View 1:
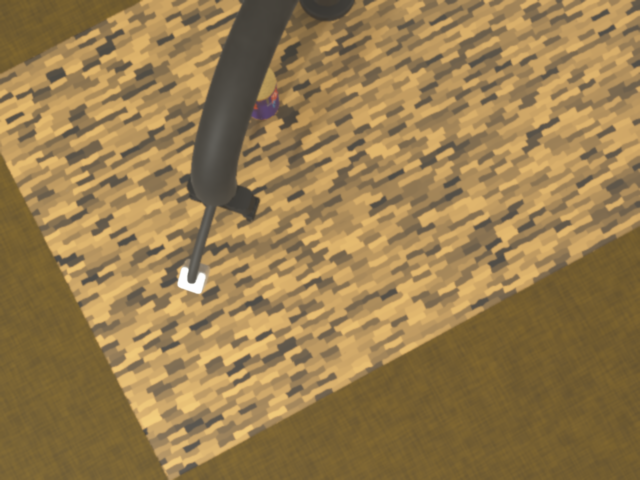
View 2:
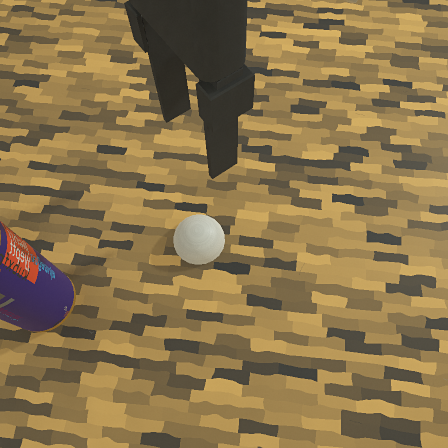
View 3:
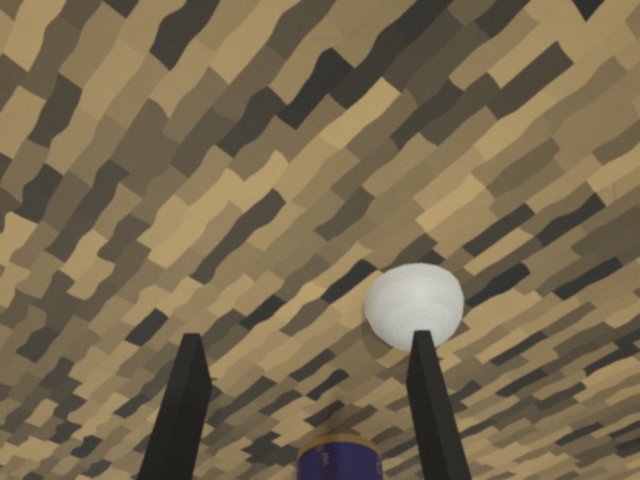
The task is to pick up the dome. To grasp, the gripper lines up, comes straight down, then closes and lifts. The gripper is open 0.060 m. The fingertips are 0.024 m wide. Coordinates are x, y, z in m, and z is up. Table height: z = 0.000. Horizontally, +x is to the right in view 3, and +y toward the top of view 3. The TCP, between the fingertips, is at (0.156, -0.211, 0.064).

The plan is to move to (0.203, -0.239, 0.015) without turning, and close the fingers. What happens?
It slips out of the fingers as they lift.
